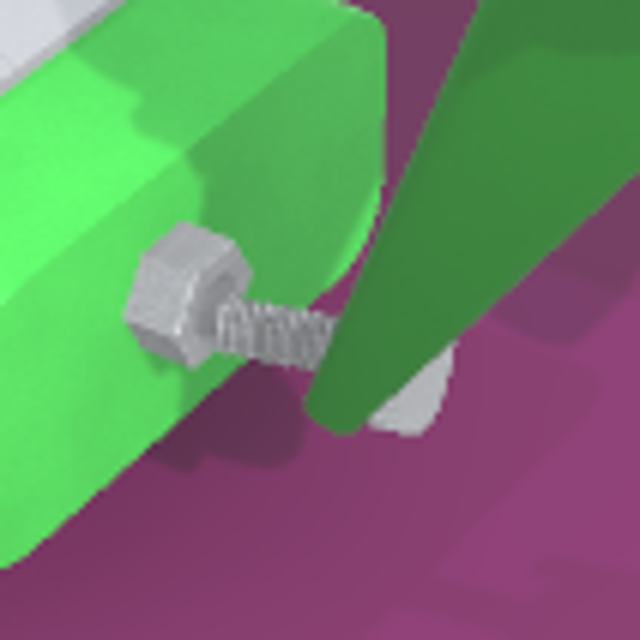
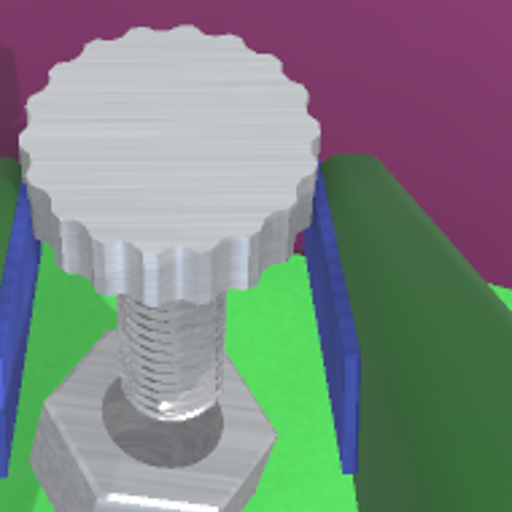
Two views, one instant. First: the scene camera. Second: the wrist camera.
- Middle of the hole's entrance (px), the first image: (215, 305)
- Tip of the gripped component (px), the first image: (225, 324)
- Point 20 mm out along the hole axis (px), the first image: (345, 357)
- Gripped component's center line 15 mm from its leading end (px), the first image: (333, 344)
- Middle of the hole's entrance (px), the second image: (162, 415)
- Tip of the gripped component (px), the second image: (172, 379)
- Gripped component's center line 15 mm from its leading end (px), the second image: (171, 260)
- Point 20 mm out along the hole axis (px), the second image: (218, 245)
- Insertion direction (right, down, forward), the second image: [-0.20, 0.67, 0.72]
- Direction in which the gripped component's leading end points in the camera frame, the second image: [0.00, 0.64, 0.77]
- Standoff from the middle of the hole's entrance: 2 mm
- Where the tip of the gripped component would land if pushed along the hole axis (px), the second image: (167, 393)
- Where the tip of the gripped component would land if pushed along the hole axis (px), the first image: (214, 319)

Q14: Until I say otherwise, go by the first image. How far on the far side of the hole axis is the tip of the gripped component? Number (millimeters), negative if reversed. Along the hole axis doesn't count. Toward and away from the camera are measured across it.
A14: +1

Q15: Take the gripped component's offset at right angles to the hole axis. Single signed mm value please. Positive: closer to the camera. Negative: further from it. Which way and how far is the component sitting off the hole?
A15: -1

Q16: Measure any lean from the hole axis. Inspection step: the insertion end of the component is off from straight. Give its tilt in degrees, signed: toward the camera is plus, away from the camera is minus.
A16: 6°

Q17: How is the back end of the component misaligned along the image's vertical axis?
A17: Tilted up

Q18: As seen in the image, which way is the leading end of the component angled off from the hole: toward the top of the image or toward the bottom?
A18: bottom

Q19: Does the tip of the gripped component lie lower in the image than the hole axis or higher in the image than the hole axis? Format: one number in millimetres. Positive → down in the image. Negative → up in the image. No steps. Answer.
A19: +2

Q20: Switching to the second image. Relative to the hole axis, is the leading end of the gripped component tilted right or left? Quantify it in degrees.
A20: 10° right
